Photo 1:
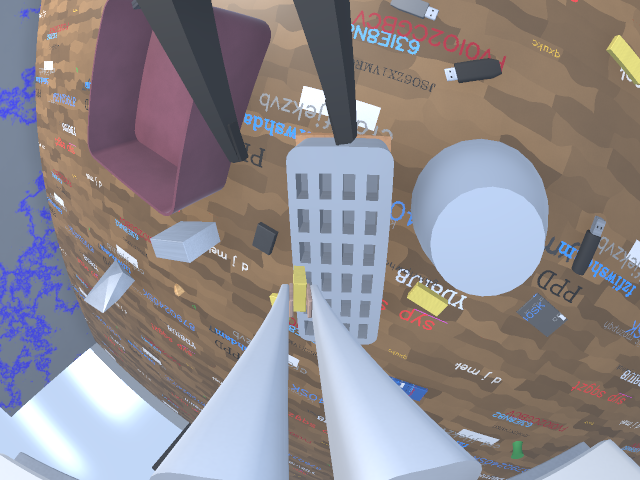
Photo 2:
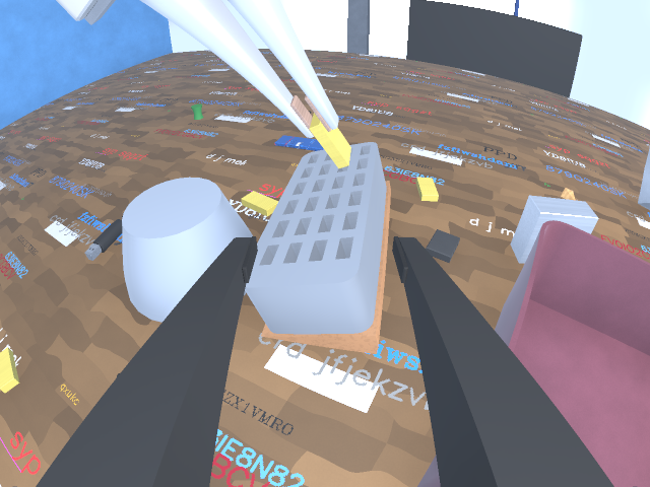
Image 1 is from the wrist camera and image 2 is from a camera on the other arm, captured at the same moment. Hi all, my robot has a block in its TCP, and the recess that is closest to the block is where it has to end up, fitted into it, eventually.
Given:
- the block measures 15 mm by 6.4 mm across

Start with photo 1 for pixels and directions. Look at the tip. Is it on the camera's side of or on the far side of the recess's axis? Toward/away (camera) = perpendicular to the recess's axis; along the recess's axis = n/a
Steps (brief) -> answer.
Photo 1: tip at [298, 277], recess at [305, 252]
Photo 2: tip at [345, 158], recess at [355, 198]
Let g be the gap along the axis, d the offset away from photo 1's camera, and s the offset to the right in photo 1
s ≈ 1.2 mm
In photo 1 it looks 15.2 mm out along the axis: 0.52 g + 0.86 d = 15.2
In photo 2 it looks 23.0 mm out along the axis: 0.86 g + 0.43 d + 0.28 s = 23.0
Solving: g = 25.1 mm, d = 2.5 mm
So: Far side
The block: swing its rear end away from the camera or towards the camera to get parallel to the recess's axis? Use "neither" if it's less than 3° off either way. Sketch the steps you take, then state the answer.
Tip at [298, 277]
30 mm back along its center line: [299, 297]
If it were straight, that would be at [287, 310]
The difference has a component of 14.4 px towards the camera
At about 1.5 px/mm, that's 14.4 / 1.5 = 9.6 mm
Its rear end leans asin(9.6 / 30) = 19° that way, so its tip points away from the camera
So: Away
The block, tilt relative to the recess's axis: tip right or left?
Left
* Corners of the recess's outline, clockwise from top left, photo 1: [299, 241], [310, 242], [310, 263], [300, 262]
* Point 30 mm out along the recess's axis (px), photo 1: [296, 278]
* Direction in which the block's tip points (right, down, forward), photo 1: [-0.09, -0.20, 0.98]
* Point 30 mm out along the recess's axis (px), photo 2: [342, 152]
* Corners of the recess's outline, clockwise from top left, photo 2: [351, 191], [362, 190], [359, 204], [347, 206]
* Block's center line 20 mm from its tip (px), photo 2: [327, 133]
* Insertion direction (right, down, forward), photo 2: [0.27, 0.76, 0.59]
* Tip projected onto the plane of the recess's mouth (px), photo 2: [355, 195]
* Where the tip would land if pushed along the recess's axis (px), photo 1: [305, 256]
